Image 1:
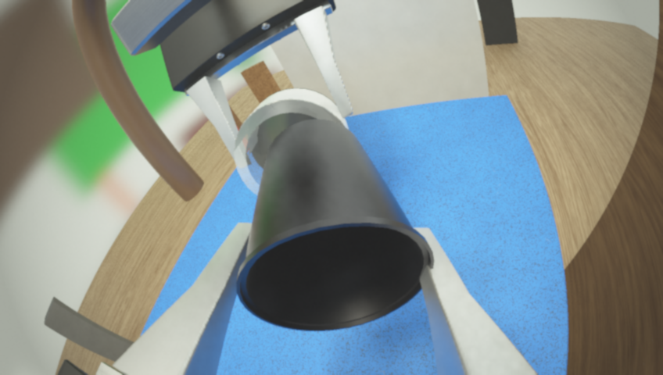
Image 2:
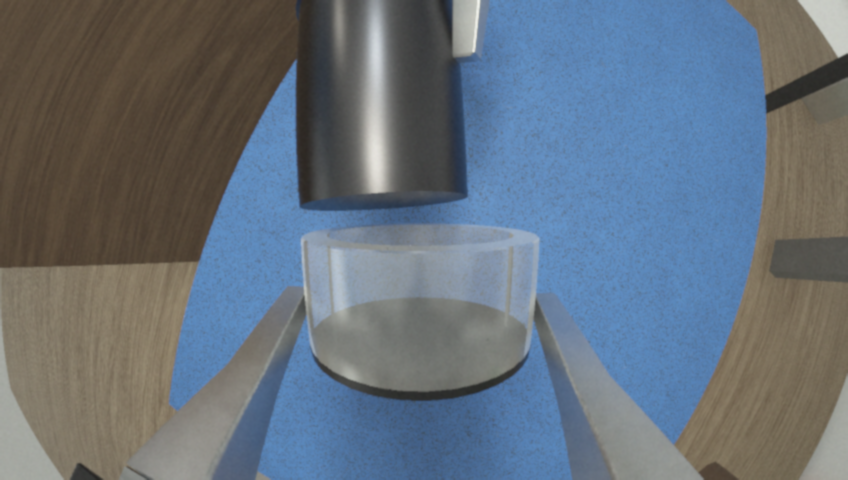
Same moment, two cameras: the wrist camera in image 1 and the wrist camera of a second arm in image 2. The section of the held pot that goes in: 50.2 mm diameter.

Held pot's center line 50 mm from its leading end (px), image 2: [378, 56]

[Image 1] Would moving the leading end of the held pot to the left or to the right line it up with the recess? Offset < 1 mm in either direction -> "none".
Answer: Left

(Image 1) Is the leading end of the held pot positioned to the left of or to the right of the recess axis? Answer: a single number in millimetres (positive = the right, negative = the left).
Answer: 12

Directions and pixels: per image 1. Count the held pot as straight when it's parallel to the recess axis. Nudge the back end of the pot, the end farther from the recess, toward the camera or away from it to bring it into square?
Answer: Toward the camera

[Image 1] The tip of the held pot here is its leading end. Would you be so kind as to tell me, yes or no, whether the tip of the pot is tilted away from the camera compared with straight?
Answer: No
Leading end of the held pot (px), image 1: [315, 166]
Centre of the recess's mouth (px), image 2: [420, 232]
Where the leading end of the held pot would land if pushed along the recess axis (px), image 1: [315, 158]
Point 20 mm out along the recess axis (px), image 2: [420, 161]
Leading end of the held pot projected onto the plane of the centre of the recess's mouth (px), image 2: [383, 230]
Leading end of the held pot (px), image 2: [383, 202]

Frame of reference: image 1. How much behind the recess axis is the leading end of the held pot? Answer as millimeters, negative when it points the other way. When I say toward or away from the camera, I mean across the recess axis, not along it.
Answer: -2

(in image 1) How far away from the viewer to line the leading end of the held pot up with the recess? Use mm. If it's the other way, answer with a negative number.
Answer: 2
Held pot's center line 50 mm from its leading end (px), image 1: [328, 240]
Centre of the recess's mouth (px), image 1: [292, 159]

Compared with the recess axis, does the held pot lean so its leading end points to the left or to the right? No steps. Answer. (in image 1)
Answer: Left
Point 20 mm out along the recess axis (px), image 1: [289, 178]
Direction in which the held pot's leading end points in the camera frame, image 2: [0.06, 1.00, 0.03]
